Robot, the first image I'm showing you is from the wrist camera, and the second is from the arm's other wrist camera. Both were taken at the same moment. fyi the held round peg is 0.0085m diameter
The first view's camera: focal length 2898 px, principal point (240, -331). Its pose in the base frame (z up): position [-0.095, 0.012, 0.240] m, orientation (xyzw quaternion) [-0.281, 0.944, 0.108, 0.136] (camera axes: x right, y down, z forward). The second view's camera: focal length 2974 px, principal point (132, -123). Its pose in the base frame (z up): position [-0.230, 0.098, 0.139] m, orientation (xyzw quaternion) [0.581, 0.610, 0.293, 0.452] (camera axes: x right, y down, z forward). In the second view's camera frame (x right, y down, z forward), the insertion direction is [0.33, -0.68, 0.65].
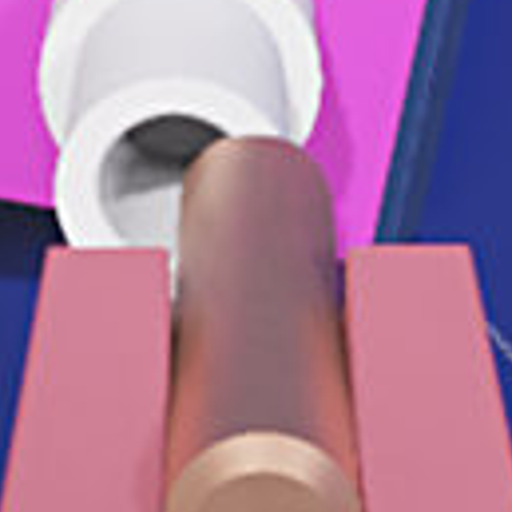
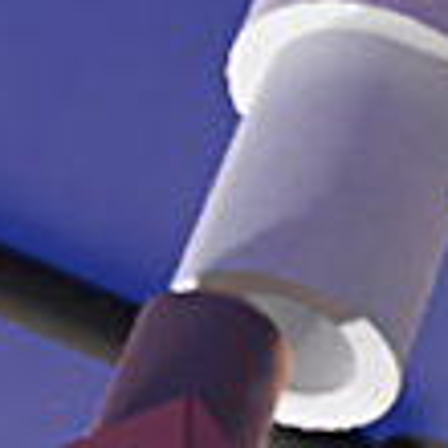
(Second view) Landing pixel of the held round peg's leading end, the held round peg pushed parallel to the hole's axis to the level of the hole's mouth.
(235, 296)
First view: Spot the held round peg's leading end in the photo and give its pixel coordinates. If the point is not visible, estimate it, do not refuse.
(255, 198)
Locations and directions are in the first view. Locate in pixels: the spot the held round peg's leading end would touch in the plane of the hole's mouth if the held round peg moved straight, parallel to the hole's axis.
(255, 184)
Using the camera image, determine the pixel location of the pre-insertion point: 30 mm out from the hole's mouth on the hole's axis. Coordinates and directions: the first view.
(162, 438)
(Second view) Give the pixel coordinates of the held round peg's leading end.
(223, 325)
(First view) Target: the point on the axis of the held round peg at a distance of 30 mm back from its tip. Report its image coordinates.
(261, 452)
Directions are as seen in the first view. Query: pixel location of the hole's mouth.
(174, 189)
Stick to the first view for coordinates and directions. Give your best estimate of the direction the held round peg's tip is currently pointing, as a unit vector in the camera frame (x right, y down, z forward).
[0.00, -0.20, 0.98]
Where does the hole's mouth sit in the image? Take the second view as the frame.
(279, 350)
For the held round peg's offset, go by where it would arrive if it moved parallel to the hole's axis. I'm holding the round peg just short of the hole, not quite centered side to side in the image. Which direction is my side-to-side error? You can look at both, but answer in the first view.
Rightward.
